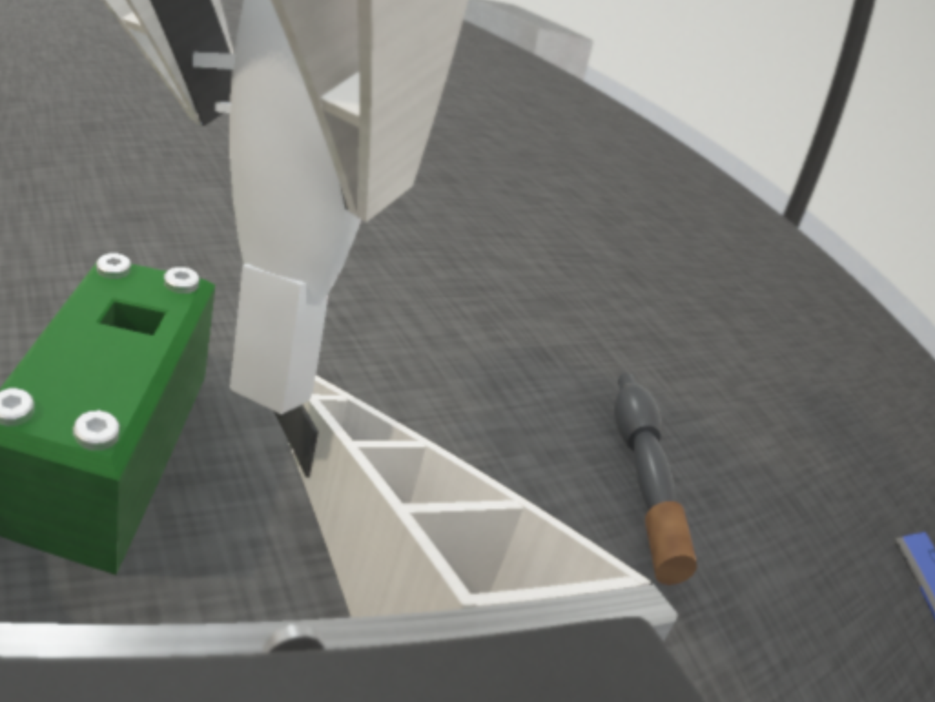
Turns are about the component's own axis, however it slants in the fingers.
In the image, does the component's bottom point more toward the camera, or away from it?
away
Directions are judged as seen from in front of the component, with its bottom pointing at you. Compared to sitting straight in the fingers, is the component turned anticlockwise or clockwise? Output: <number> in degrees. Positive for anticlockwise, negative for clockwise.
-10
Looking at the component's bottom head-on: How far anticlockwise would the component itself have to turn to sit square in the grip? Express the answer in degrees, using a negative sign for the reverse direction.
10
